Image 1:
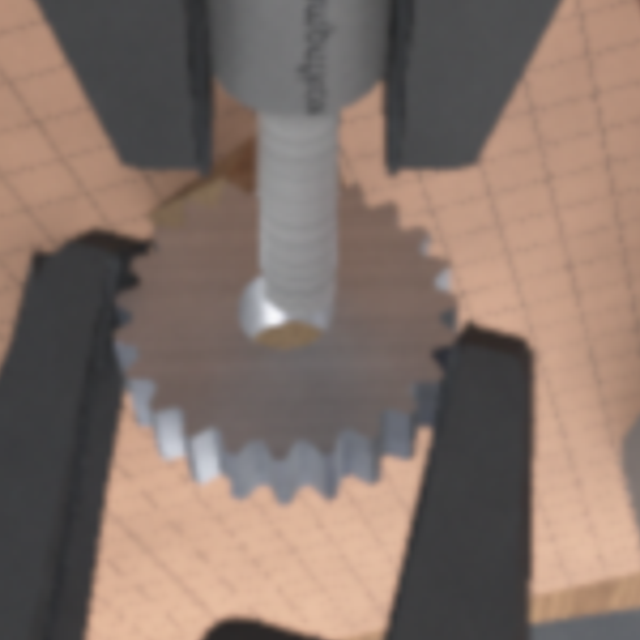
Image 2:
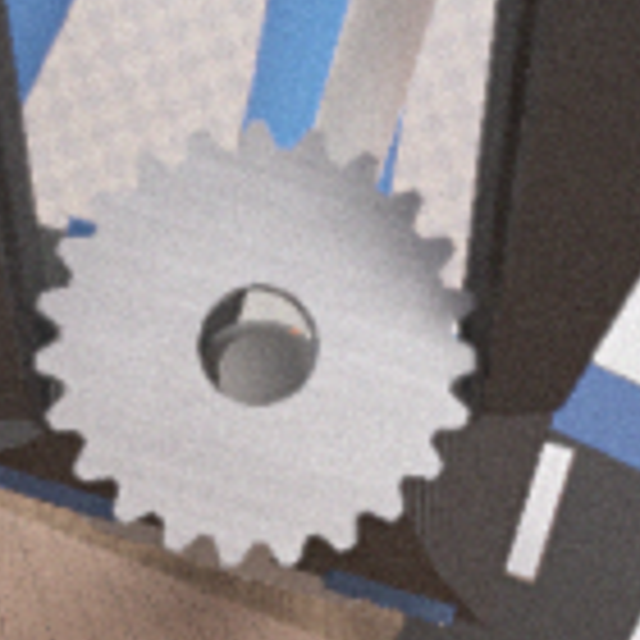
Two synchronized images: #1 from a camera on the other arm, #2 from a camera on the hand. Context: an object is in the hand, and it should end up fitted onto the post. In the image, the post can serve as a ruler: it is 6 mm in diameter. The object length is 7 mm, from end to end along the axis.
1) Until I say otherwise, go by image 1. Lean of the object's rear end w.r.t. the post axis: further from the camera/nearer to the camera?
further
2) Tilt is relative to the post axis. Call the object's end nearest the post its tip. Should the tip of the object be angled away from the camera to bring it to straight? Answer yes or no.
yes
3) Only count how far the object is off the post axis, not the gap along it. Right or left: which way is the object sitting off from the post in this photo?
left
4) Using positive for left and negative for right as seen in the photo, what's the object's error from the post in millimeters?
+1.0 mm
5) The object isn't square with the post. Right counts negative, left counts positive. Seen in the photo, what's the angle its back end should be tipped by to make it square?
3°
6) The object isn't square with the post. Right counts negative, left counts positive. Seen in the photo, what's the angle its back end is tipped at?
-3°
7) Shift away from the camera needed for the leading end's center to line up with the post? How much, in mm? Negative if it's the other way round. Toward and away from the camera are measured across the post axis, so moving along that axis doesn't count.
1.5
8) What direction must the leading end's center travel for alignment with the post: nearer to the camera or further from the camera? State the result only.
further
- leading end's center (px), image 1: (286, 308)
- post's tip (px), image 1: (298, 286)
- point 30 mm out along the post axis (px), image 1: (298, 476)
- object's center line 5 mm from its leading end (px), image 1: (289, 342)
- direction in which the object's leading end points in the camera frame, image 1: [-0.05, -0.57, -0.82]
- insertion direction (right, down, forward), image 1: [0.00, -0.60, -0.80]
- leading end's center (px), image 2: (254, 348)
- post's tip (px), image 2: (262, 375)
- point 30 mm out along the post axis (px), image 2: (263, 342)
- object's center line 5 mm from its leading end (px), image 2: (257, 346)
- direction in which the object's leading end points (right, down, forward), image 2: [-0.04, -0.06, 1.00]
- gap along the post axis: 0.9 mm
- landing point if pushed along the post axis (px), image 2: (254, 349)
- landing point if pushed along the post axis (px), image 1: (286, 301)
